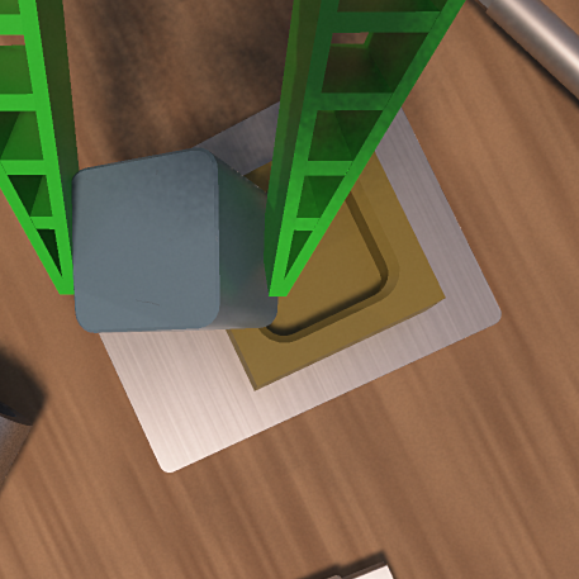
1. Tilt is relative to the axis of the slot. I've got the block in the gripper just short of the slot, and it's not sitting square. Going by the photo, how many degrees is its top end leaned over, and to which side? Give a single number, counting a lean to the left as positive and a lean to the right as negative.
17°
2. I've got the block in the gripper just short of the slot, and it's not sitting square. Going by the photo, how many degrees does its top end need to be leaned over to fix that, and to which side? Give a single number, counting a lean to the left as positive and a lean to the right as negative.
-17°
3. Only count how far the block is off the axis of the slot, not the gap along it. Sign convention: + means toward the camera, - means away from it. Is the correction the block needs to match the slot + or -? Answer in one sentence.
The correction is -.
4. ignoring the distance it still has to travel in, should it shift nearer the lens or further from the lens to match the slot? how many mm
further from the lens, 9.1 mm
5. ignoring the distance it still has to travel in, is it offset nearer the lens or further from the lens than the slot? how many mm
nearer the lens, 9.1 mm
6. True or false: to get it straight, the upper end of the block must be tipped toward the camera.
False
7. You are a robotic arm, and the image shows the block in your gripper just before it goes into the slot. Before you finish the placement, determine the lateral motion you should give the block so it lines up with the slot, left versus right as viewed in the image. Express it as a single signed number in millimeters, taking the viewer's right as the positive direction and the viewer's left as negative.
+19.6 mm
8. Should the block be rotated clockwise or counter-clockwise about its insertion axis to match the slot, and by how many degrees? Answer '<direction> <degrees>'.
counter-clockwise 26
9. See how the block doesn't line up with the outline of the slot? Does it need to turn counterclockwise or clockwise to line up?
counterclockwise
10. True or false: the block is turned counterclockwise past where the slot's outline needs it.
False
